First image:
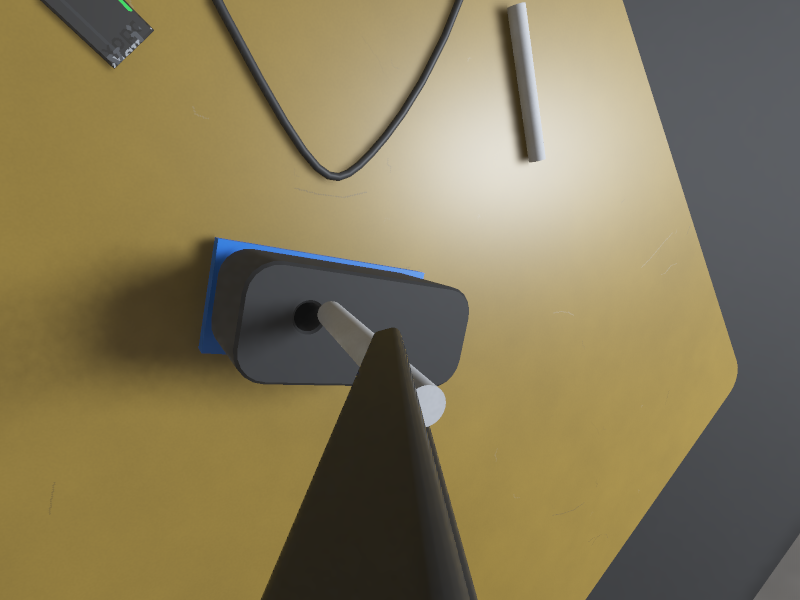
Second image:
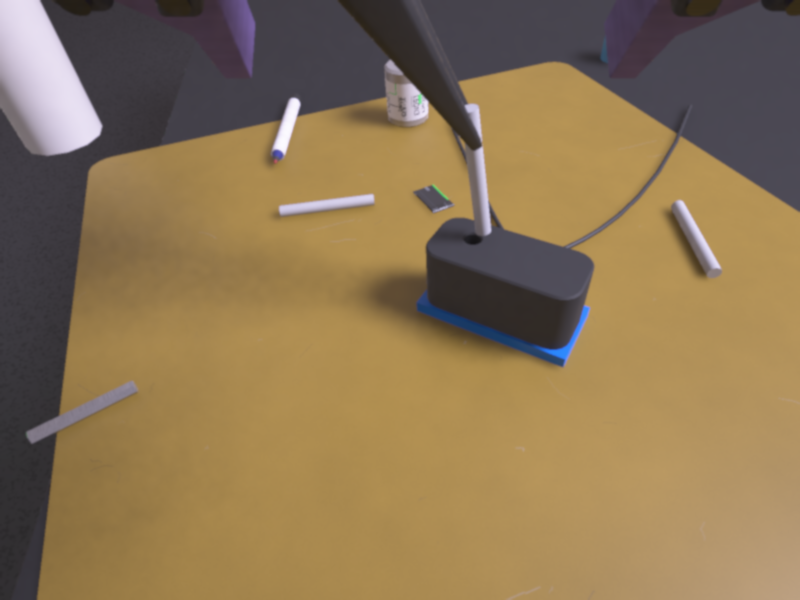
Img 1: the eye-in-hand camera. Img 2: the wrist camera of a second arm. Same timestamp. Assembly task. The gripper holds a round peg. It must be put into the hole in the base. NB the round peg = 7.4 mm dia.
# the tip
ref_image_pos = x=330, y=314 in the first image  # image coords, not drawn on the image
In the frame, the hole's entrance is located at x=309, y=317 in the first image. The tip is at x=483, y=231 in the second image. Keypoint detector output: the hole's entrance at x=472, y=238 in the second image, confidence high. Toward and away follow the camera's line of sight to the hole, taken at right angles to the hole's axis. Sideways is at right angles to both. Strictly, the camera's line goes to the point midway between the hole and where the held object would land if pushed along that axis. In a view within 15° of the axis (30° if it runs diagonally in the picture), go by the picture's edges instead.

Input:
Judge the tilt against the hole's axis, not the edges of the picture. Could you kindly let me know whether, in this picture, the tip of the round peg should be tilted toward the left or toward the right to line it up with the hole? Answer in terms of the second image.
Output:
The tip should be tilted toward the left.

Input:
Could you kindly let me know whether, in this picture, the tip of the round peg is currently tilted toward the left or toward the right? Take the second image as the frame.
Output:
The tip is tilted toward the right.

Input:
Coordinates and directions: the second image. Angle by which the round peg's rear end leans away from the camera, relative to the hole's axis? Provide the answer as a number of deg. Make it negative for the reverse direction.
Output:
1
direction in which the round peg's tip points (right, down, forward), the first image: [-0.37, -0.22, 0.90]
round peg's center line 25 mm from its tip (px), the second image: x=478, y=187
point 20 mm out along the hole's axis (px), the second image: x=474, y=204
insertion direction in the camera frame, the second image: [0.06, 0.70, 0.71]
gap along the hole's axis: 4.5 mm
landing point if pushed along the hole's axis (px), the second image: x=482, y=238
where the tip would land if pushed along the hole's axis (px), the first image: x=324, y=310

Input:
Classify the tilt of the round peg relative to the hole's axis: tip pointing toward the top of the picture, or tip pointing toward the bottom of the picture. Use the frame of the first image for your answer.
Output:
up

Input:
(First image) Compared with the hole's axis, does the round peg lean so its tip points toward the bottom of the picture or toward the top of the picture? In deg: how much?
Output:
up, 5 degrees
